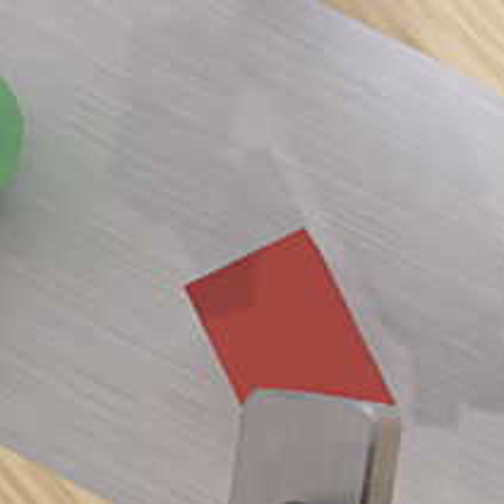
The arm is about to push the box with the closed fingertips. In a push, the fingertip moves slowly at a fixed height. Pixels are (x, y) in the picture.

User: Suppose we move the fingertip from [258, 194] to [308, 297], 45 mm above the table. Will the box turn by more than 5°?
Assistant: Yes.

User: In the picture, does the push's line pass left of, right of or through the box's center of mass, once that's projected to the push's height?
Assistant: Right of it

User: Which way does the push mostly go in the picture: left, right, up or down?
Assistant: down
